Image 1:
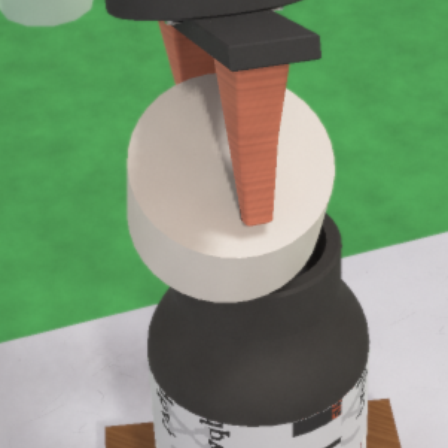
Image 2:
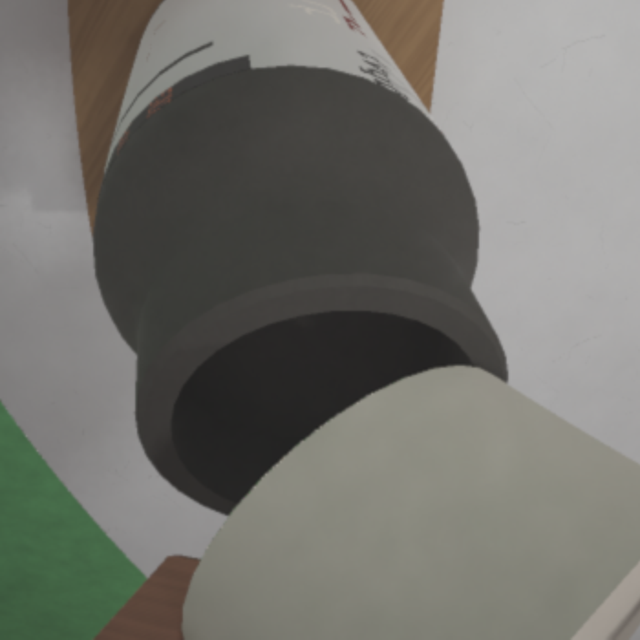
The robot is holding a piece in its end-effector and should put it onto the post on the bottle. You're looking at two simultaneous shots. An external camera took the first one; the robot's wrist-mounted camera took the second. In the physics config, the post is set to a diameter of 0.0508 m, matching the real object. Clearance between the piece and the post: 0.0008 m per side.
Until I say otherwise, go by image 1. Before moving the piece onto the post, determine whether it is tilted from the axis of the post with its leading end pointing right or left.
left
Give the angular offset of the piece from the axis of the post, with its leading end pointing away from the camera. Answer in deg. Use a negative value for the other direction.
27.1
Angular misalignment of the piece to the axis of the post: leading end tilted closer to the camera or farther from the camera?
farther
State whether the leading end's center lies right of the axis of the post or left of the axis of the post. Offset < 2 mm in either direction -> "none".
left
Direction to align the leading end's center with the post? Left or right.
right
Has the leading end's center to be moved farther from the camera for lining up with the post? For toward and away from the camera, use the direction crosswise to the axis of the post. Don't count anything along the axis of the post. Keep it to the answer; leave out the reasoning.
yes
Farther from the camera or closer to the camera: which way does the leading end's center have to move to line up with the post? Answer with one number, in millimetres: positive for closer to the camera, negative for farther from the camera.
-2.8
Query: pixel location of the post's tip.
(255, 239)
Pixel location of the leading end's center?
(224, 212)
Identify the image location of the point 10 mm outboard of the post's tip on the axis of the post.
(255, 213)
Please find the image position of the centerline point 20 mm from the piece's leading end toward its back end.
(229, 181)
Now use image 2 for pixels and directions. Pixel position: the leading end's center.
(367, 539)
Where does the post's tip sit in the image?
(330, 428)
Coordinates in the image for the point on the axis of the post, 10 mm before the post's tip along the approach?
(346, 487)
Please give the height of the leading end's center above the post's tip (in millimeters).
12.8
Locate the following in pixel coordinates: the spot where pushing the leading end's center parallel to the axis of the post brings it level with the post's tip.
(345, 466)
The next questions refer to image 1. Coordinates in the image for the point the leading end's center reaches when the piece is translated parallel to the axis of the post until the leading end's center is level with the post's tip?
(226, 247)
